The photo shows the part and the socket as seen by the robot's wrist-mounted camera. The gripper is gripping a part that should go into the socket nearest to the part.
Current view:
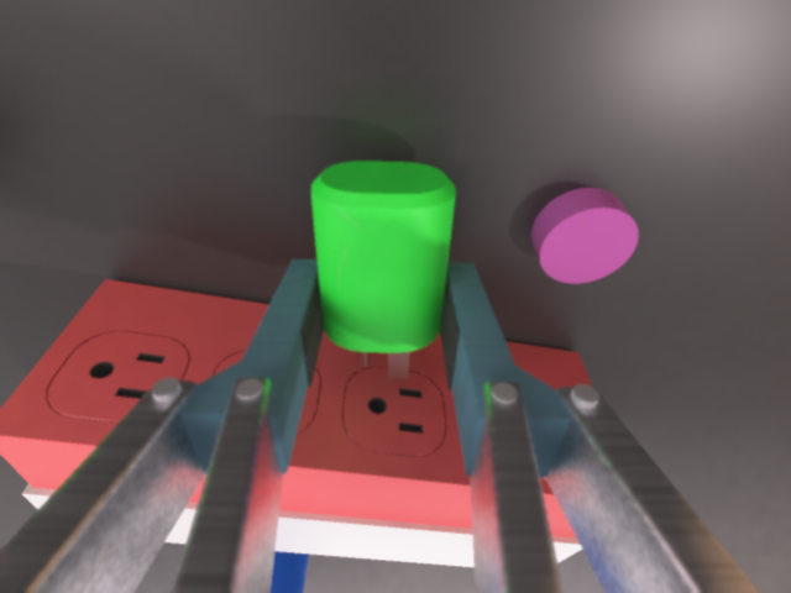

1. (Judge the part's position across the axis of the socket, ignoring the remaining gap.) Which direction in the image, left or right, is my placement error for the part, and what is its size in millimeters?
Left, 8.8 mm

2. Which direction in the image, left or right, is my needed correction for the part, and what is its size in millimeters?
Right, 8.8 mm

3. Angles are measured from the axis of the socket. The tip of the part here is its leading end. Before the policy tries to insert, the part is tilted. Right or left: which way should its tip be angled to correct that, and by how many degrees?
Left, 12 degrees

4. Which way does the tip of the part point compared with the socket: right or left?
Right

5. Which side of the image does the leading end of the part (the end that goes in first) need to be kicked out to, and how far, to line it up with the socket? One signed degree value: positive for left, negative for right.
12°

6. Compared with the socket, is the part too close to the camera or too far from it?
Too far

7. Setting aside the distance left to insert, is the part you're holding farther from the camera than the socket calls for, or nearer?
Farther

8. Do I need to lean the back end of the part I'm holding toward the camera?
Yes.

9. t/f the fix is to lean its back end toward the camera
true
